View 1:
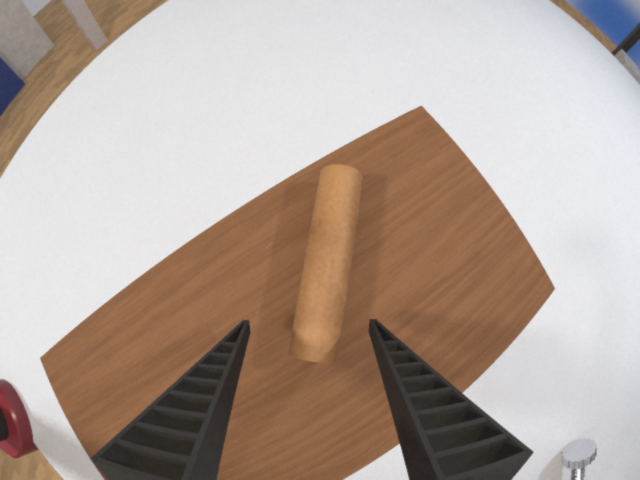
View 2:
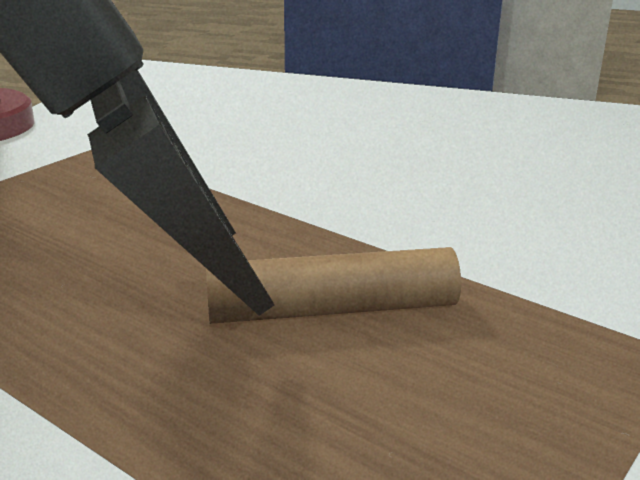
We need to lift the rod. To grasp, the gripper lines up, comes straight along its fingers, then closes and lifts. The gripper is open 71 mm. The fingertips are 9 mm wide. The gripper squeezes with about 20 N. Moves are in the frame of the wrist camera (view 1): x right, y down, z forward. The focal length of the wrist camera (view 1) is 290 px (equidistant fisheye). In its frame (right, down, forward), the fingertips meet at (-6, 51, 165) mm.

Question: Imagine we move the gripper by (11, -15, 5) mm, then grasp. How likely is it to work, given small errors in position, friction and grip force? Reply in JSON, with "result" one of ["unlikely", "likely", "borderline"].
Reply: {"result": "borderline"}
